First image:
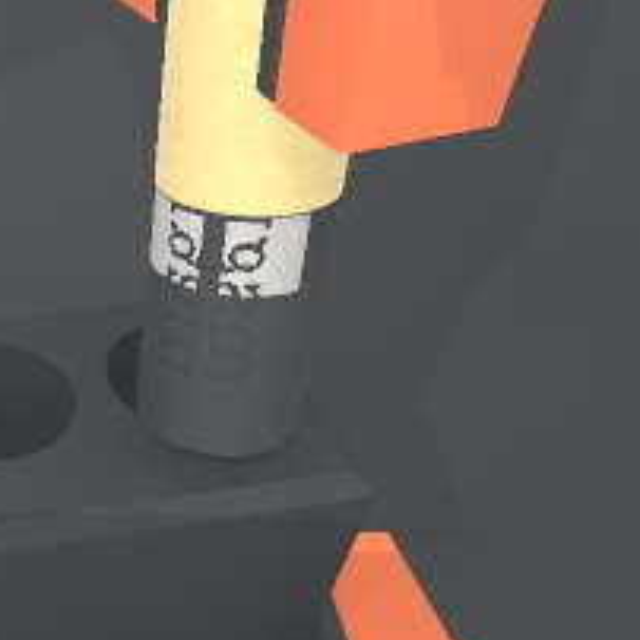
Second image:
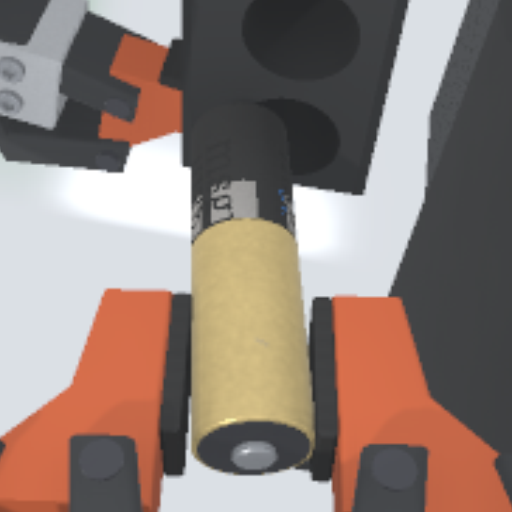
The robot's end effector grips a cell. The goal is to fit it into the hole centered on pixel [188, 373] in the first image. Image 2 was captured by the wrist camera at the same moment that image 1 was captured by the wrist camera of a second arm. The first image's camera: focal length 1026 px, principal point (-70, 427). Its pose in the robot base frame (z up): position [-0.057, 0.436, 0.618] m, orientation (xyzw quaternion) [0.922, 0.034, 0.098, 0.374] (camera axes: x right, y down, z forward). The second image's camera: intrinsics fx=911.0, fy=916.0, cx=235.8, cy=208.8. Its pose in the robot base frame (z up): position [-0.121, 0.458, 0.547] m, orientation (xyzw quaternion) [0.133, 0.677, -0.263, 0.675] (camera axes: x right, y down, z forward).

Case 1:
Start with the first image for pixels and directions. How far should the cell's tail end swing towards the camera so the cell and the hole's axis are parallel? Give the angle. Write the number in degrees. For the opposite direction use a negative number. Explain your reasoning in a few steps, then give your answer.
If it were straight, the cell would be seen about 48° from end-on
It's seen about 58° from end-on
Its tail end leans 58 - 48 = 10° further from the camera, so its tip points nearer to the camera
Answer: 10

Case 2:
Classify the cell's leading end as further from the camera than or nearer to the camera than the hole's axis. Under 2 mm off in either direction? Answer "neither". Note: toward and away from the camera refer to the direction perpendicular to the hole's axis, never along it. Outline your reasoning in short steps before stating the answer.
The first image: tip at (216, 413), hole at (188, 373)
The second image: tip at (238, 136), hole at (286, 138)
Let g be the gap along the axis, d the offset away from the first image's camera, and s the offset to the right in the first image
s ≈ 3.4 mm
In the first image it looks -3.0 mm out along the axis: 0.76 g + 0.65 d - 0.01 s = -3.0
In the second image it looks -7.1 mm across the axis (right is positive): 0.88 d - 0.47 s = -7.1
Solving: g = 1.4 mm, d = -6.3 mm
Answer: Nearer

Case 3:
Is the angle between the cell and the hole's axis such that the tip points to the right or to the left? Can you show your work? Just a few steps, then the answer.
Tip at (216, 413)
20 mm back along its center line: (243, 204)
If it were straight, that would be at (267, 228)
The difference has a component of 28.9 px to the left
At about 13.16 px/mm, that's 28.9 / 13.16 = 2.2 mm
Its tail end leans asin(2.2 / 20) = 6° that way, so its tip points to the right
Answer: Right
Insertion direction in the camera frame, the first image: [0.00, 0.70, 0.71]
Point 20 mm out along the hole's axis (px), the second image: (266, 241)
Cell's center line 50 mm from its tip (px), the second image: (254, 450)
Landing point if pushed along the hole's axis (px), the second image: (240, 129)
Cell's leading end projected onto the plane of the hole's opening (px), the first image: (213, 424)

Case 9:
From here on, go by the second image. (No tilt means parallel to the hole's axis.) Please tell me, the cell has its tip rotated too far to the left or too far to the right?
Too far to the left.

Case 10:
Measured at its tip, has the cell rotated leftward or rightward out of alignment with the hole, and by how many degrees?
Leftward, 12°

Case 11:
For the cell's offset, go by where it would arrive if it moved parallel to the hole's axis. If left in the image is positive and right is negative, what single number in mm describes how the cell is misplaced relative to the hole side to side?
+7.1 mm

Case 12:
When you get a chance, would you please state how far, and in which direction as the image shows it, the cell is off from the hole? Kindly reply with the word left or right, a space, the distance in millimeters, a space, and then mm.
left 7.1 mm
